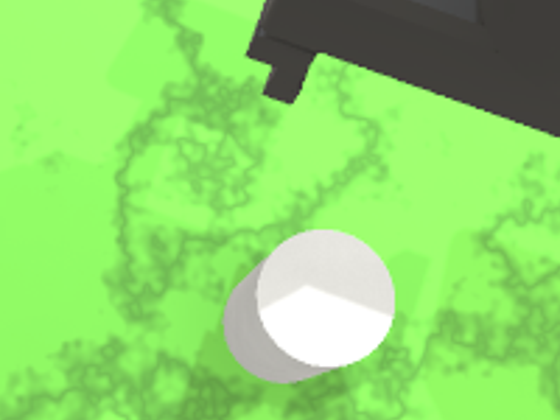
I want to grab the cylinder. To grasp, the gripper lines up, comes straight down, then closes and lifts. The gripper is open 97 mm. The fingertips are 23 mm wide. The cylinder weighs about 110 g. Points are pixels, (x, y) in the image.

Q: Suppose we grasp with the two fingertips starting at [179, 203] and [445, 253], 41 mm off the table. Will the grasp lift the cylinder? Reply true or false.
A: false
